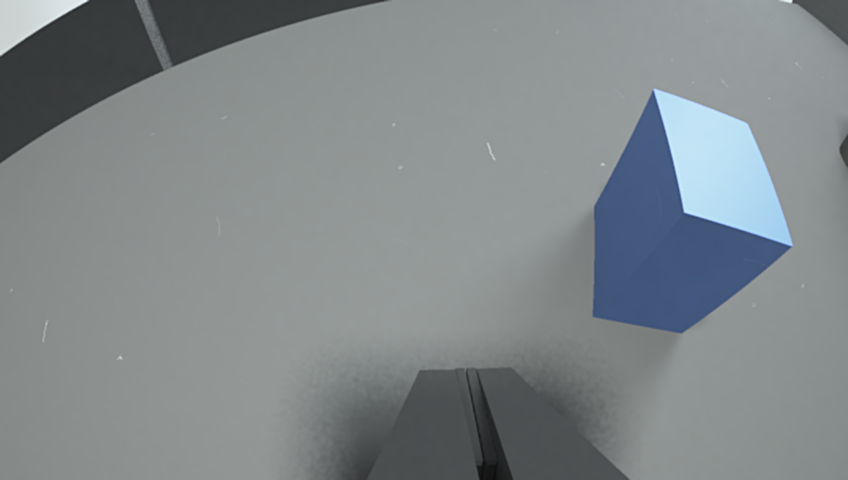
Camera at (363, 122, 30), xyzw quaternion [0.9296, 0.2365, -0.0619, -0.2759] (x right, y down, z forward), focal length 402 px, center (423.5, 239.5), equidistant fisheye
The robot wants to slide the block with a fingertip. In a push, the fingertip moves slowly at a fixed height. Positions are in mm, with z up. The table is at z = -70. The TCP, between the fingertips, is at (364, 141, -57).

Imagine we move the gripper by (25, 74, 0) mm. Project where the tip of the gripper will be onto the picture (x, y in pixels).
(637, 204)

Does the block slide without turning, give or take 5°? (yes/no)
no
